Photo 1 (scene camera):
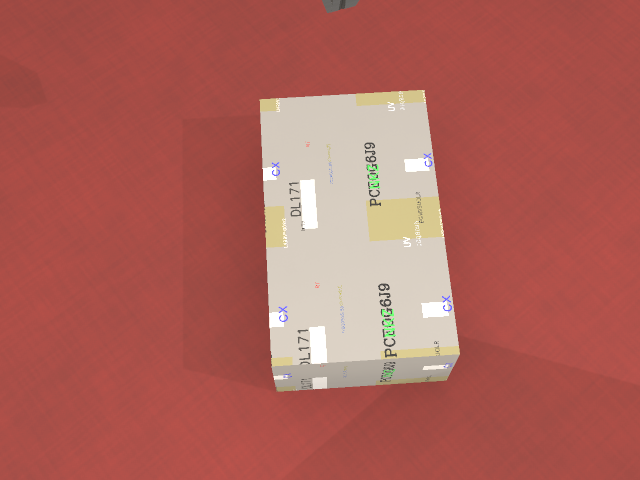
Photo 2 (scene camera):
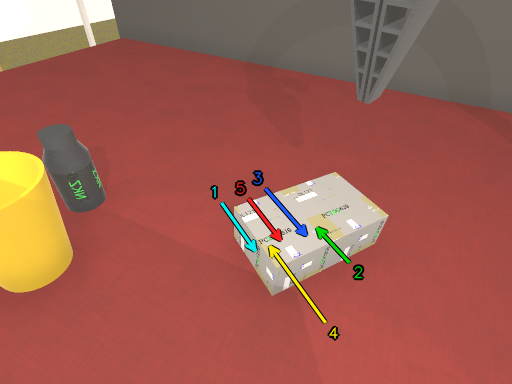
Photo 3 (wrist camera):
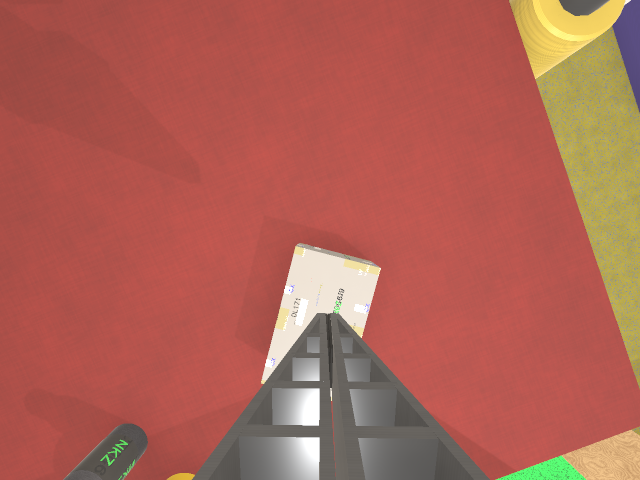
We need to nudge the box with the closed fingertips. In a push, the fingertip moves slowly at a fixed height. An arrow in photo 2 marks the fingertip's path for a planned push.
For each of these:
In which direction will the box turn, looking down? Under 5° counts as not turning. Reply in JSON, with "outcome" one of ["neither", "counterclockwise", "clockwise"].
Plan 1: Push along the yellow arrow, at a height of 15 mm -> {"outcome": "clockwise"}
